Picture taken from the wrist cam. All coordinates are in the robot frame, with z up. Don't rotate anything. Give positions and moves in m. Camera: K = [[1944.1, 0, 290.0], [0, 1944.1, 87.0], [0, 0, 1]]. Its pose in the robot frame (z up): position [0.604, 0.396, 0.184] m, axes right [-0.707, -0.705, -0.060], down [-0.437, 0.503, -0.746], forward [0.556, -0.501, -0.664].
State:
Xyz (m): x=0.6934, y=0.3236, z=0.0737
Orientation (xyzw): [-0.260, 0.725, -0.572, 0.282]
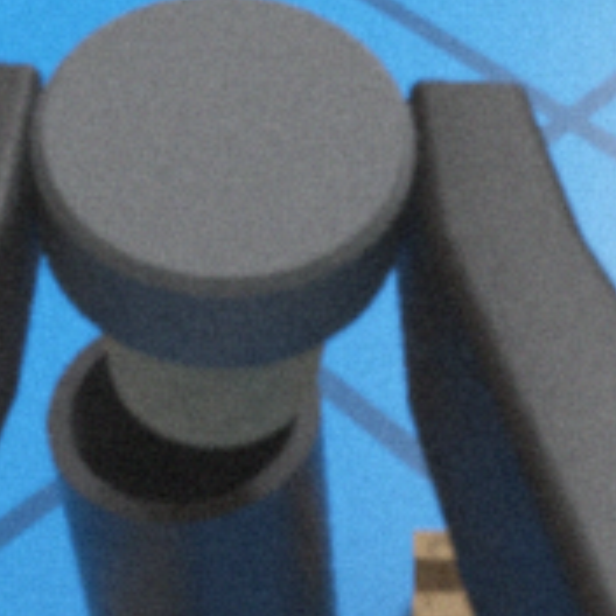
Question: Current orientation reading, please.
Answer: [-0.260, 0.725, -0.572, 0.282]
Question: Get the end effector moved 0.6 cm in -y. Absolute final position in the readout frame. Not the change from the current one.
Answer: x=0.6934, y=0.3176, z=0.0737
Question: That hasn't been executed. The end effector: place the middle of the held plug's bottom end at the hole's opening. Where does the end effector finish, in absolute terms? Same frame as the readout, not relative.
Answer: x=0.6983, y=0.3244, z=0.0626
